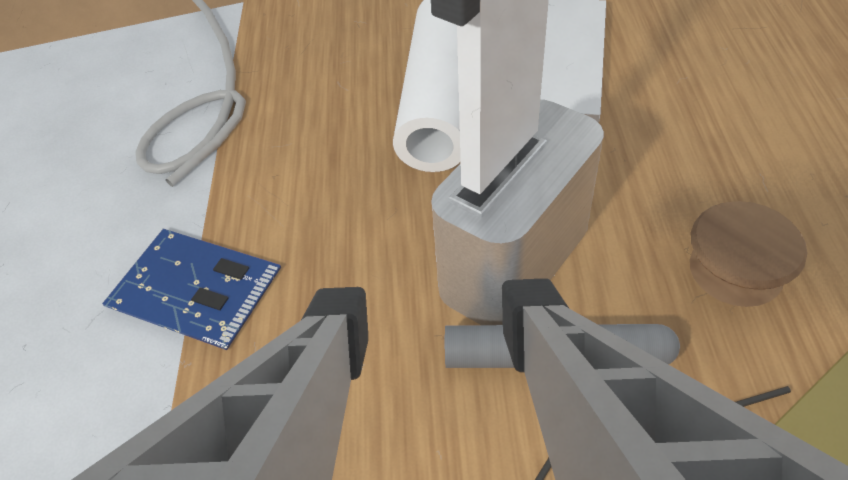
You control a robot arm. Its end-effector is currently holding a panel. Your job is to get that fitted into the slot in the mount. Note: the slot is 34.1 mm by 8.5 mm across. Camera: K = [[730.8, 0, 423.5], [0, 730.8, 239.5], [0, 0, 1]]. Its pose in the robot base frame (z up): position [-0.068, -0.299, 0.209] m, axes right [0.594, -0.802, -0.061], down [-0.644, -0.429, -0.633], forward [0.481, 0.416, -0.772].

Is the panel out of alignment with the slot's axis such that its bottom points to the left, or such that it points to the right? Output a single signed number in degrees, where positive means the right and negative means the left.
0

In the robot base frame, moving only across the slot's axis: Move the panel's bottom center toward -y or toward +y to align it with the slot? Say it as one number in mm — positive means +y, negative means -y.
1

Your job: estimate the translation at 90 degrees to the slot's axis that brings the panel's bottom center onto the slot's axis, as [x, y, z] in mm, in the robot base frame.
[0.2, 0.5, 0.0]

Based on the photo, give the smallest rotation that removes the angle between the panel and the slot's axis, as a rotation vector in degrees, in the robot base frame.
[0, 0, 0]

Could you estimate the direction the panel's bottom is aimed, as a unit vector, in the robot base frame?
[0.00, 0.00, -1.00]
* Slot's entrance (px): x=499, y=167
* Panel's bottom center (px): x=500, y=157
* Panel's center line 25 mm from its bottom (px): x=502, y=92
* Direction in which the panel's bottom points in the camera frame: [0.06, 0.63, 0.77]
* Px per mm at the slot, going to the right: 3.3
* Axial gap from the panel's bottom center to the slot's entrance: 5 mm
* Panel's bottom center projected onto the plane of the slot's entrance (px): x=500, y=168
